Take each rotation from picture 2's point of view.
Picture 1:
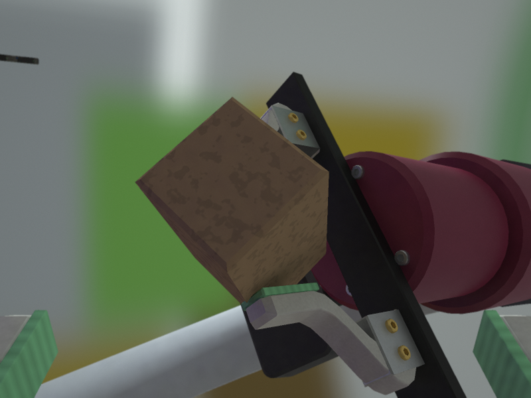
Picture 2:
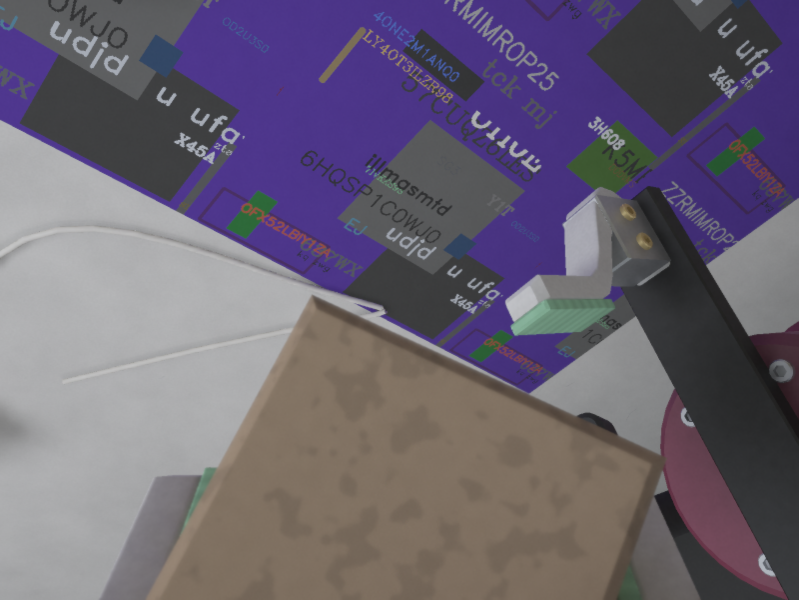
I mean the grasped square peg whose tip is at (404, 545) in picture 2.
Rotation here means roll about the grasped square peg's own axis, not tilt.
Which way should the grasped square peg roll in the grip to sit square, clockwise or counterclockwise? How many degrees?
26° counterclockwise
